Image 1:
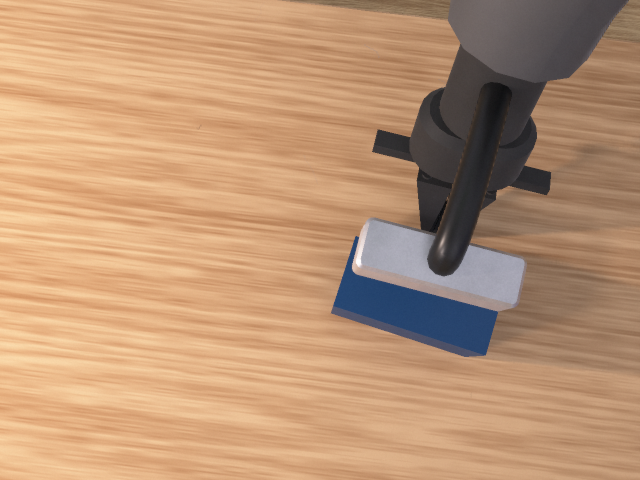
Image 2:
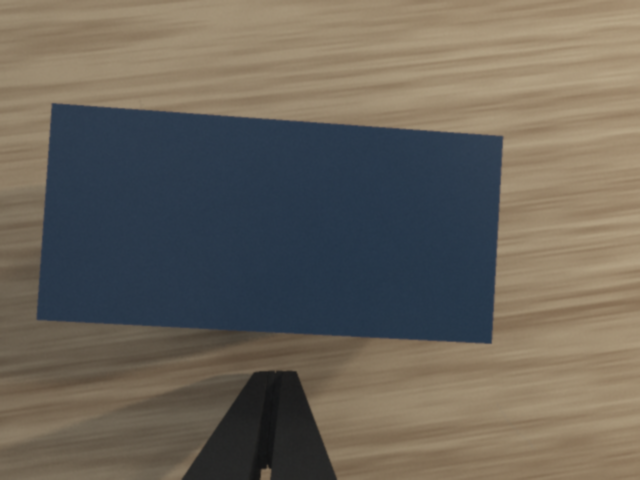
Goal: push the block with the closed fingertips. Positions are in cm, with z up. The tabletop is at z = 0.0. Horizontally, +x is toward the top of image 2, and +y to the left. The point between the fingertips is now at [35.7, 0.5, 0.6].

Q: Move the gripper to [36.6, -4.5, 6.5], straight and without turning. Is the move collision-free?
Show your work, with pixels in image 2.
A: Path of the gripper's tip: [275, 376] to [547, 448]
Height above the table: 0.6 cm to 6.5 cm
Nothing is in the way.
Answer: Yes.

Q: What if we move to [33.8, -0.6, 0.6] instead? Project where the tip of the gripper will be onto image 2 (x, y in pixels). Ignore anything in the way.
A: [310, 435]

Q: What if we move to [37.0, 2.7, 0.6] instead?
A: [208, 338]

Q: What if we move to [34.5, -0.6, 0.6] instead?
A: [311, 413]

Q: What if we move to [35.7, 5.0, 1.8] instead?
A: [115, 394]
